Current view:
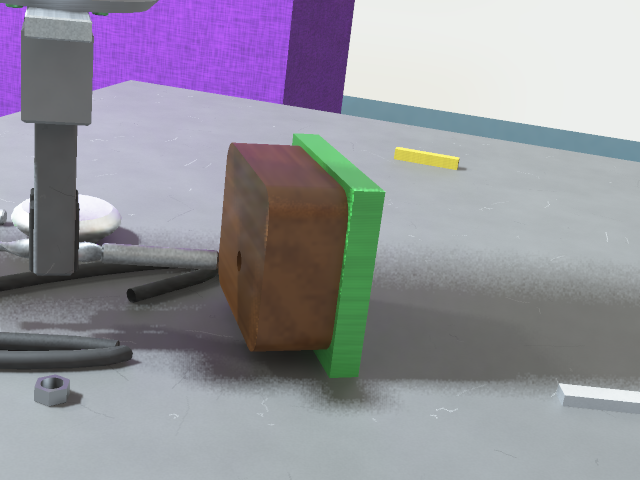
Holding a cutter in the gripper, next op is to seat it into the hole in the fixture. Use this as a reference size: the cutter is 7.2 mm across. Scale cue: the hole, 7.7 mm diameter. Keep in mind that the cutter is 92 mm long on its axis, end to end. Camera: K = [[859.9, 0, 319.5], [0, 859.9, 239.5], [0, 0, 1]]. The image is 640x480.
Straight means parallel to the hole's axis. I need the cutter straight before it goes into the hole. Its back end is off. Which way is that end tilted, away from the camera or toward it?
Away from the camera.
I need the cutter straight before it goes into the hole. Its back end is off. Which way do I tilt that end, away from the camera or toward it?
Toward the camera.
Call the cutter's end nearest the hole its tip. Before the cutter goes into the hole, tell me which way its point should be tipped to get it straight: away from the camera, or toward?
Away
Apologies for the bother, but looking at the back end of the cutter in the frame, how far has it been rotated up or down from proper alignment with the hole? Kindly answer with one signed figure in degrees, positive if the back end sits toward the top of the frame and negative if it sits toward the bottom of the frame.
+3°
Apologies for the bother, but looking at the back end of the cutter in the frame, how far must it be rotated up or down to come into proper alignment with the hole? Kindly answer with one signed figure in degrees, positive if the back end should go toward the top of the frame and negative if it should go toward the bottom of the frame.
-3°
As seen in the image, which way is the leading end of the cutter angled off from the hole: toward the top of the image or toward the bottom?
bottom
